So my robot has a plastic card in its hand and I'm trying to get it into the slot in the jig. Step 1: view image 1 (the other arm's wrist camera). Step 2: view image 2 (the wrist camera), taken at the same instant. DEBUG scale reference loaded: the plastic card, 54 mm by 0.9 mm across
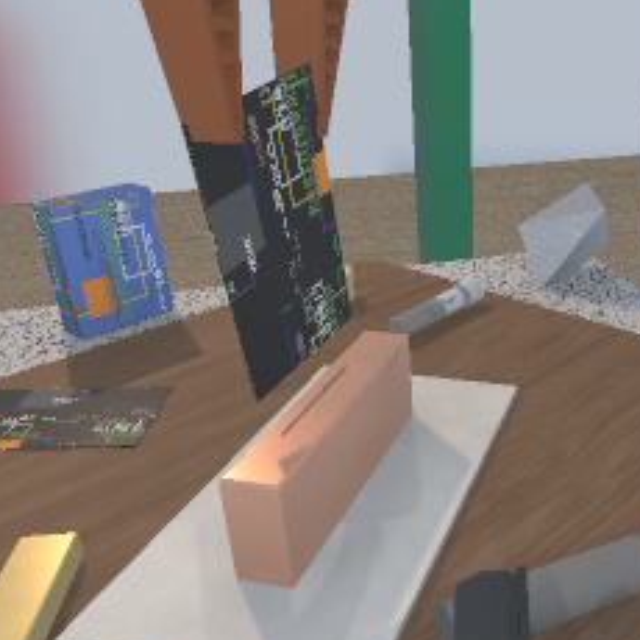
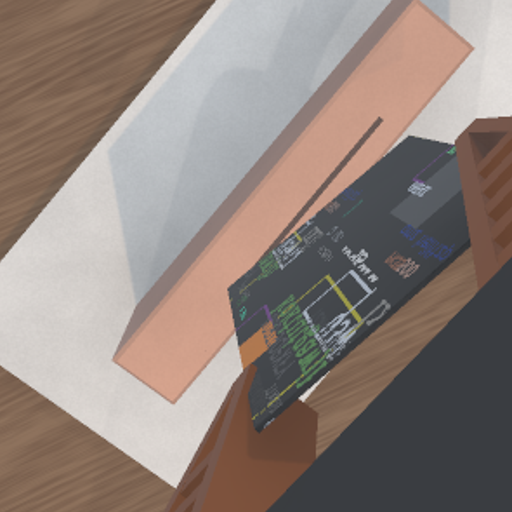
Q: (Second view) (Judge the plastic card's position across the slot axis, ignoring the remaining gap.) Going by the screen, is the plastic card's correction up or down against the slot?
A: The correction is down on the screen.
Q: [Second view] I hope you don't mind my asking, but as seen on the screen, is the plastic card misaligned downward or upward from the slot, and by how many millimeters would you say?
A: Upward, 2 mm
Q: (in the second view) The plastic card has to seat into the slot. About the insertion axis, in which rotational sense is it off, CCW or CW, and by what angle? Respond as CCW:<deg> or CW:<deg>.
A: CW:12
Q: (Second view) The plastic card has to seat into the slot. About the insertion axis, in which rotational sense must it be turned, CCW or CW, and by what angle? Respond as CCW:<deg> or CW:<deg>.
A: CCW:12
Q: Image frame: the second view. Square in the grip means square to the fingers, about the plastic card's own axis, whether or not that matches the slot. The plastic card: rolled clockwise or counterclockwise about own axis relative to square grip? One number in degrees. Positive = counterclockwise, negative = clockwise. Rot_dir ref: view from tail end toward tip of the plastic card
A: -12
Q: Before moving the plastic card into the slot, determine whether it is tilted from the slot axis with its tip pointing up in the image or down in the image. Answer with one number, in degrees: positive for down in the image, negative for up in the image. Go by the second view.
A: 8
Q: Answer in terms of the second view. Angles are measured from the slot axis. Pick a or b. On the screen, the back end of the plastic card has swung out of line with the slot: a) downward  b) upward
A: b
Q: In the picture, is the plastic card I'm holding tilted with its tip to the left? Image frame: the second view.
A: Yes
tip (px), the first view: (307, 357)
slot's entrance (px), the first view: (316, 398)
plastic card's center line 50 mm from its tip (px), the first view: (277, 217)
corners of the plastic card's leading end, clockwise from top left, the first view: (259, 399), (348, 319), (350, 319), (261, 400)
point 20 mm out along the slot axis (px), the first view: (310, 345)
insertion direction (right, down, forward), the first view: [0.00, 0.87, 0.50]
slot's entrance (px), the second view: (310, 202)
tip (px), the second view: (321, 211)
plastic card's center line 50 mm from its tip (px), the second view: (362, 249)
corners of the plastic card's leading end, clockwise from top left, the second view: (232, 284), (404, 138), (406, 141), (234, 287)
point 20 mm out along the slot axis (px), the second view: (312, 225)
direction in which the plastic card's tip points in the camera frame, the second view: [-0.21, 0.00, 0.98]
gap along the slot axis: 17 mm
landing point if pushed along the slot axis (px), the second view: (319, 192)
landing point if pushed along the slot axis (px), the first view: (312, 402)
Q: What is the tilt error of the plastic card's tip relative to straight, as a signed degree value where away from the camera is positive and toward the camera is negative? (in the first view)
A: +9°
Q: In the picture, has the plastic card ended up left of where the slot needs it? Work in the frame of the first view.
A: Yes
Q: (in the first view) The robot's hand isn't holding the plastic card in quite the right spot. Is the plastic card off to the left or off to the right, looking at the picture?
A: It's off to the left.
